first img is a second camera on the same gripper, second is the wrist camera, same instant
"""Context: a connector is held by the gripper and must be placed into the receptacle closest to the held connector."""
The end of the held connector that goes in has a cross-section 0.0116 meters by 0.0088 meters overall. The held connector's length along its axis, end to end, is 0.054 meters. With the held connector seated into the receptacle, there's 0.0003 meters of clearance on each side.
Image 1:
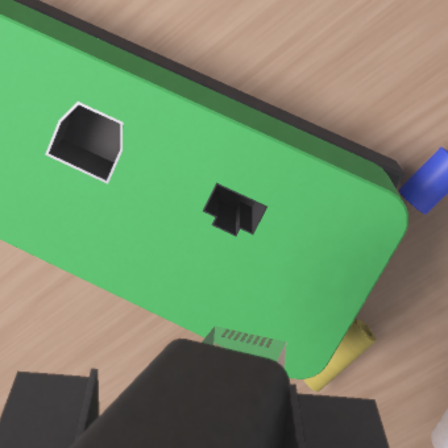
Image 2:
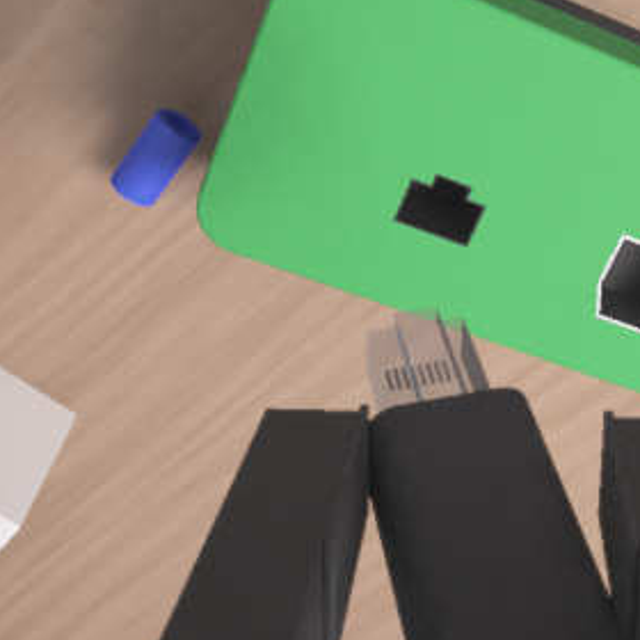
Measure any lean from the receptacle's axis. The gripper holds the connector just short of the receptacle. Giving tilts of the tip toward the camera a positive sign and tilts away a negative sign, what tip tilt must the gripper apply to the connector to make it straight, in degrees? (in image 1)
+13°
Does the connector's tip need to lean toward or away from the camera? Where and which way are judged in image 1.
It needs to lean toward the camera.
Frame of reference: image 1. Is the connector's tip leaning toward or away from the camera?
It's leaning away from the camera.
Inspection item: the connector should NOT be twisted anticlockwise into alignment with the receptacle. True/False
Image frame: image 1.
True
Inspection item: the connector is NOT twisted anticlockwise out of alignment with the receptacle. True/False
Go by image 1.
False
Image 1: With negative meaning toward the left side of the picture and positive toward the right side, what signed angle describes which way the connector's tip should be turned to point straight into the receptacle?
-13°
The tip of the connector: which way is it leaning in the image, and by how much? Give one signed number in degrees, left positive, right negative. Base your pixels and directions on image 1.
-13°
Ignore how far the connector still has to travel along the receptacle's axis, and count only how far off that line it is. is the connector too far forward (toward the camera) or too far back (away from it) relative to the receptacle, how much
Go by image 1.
too far back, 4.2 mm
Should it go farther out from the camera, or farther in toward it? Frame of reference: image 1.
Farther in toward the camera, 4.2 mm.
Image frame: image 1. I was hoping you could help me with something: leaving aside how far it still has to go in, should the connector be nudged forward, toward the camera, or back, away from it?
forward
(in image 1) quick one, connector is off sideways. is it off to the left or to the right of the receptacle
to the right
